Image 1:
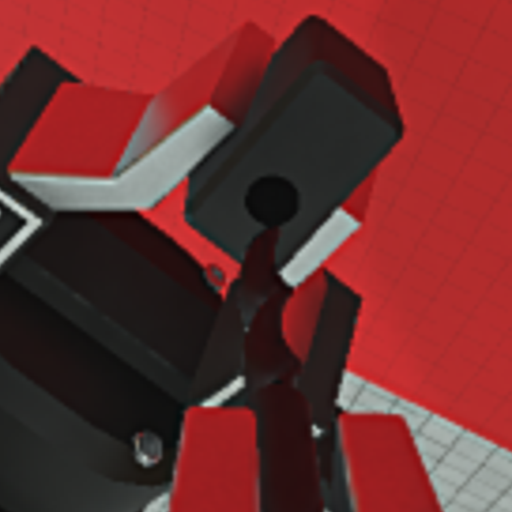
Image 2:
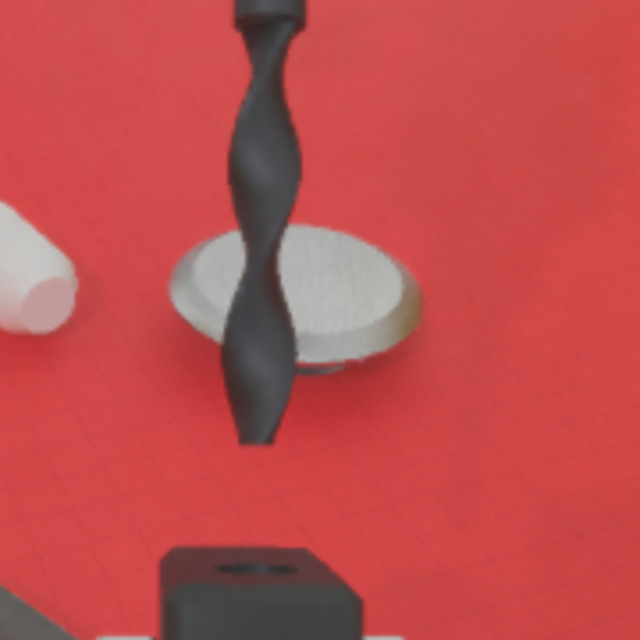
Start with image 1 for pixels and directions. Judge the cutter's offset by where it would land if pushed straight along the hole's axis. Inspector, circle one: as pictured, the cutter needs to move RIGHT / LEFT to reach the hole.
Right
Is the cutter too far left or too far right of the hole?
left
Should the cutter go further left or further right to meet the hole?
right
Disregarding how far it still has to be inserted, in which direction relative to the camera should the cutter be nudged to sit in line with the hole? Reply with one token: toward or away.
toward
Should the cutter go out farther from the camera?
No
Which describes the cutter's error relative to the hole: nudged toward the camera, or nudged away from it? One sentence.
It's nudged away from the camera.
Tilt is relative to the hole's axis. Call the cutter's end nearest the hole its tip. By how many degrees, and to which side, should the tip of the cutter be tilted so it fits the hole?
2.3° to the right
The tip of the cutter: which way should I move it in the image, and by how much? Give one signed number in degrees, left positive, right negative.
-2.3°
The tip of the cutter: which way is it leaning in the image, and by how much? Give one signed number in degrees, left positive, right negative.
2.3°
